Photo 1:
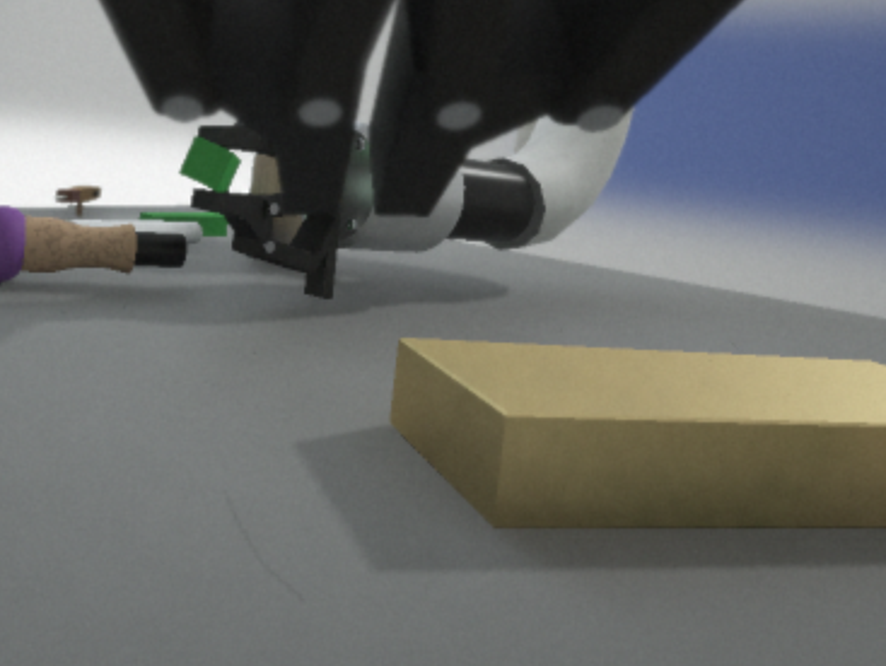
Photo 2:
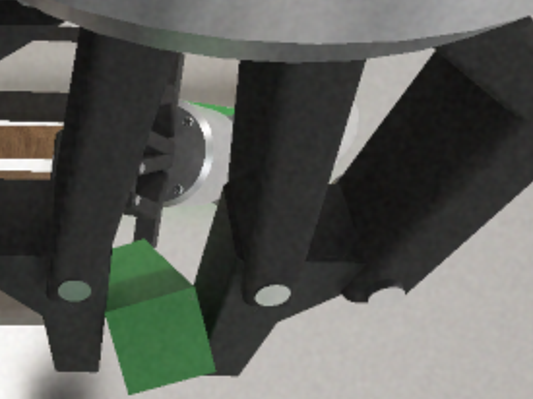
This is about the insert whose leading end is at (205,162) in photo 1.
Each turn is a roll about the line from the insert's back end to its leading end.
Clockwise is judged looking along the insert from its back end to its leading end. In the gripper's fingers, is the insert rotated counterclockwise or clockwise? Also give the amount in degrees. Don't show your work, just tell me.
Counterclockwise, 18°
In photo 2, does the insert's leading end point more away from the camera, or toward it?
Away
